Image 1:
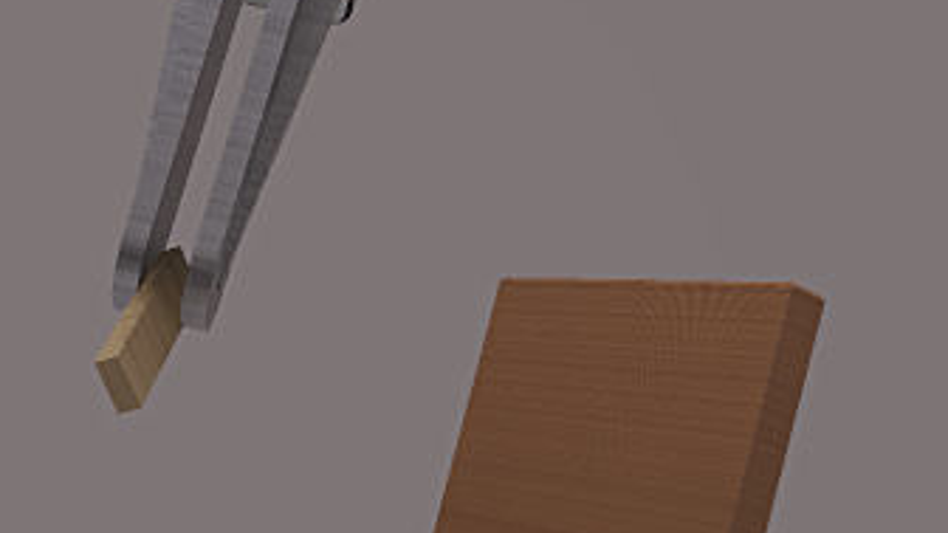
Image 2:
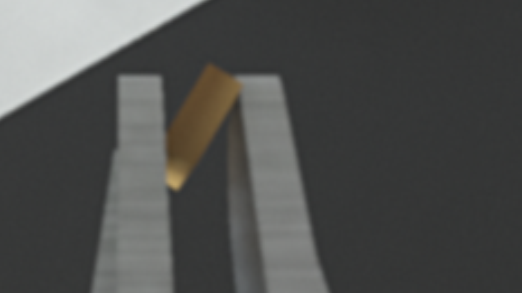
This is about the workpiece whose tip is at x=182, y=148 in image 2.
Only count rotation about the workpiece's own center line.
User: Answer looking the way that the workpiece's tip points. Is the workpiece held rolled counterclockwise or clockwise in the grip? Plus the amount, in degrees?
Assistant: clockwise, 32°

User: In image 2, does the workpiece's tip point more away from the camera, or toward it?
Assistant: away

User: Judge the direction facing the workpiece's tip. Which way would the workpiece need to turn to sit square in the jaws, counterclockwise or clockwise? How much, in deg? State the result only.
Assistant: clockwise, 32°

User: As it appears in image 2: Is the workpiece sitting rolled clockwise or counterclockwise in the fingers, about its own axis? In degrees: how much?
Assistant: clockwise, 32°
